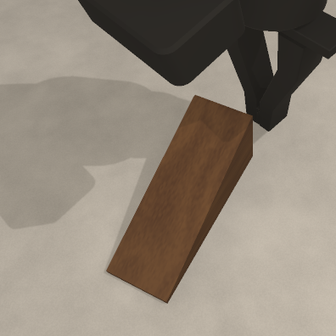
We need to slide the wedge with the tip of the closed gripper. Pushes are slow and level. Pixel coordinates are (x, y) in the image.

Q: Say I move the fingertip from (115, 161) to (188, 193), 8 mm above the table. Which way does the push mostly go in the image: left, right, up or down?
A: right

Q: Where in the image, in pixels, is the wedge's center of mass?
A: (196, 177)

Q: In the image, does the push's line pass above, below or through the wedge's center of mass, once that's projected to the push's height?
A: Below it

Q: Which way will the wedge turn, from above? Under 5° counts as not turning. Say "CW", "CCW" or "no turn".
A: CCW
